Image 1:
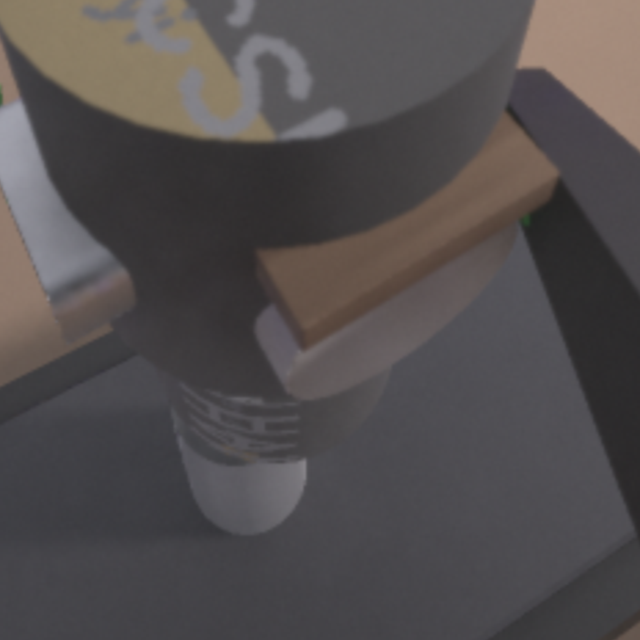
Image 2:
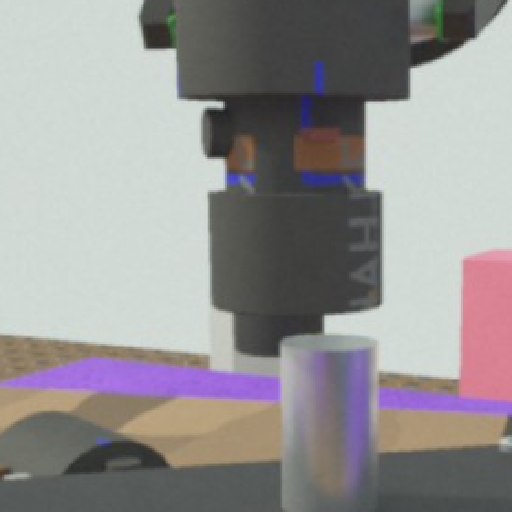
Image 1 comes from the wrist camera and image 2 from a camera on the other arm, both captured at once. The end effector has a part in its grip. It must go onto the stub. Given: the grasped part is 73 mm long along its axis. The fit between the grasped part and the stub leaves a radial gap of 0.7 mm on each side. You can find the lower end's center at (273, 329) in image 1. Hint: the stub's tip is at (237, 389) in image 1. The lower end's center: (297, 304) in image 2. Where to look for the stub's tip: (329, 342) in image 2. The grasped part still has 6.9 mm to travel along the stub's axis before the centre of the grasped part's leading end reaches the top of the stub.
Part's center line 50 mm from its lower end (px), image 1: (266, 88)
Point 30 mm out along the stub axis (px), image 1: (222, 276)
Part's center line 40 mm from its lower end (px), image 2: (294, 58)
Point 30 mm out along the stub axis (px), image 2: (329, 164)
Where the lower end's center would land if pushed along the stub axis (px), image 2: (297, 345)
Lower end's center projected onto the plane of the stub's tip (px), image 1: (274, 352)

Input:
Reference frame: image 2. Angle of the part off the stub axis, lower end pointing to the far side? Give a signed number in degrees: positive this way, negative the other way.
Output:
-1.0

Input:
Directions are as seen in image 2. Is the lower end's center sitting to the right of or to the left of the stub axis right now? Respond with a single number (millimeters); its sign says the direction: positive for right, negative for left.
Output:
-5.4

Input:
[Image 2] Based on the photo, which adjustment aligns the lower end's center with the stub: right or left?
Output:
Right

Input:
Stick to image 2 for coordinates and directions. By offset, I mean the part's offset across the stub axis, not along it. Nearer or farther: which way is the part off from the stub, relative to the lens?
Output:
Nearer

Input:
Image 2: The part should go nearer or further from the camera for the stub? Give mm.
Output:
Further, 3.0 mm.

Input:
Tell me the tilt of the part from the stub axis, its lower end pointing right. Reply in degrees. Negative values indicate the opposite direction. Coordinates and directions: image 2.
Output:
0.5

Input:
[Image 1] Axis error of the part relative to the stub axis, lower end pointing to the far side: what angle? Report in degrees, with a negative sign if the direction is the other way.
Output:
0.9

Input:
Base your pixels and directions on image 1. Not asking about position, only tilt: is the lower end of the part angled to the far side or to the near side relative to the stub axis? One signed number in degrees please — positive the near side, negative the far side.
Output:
-0.9
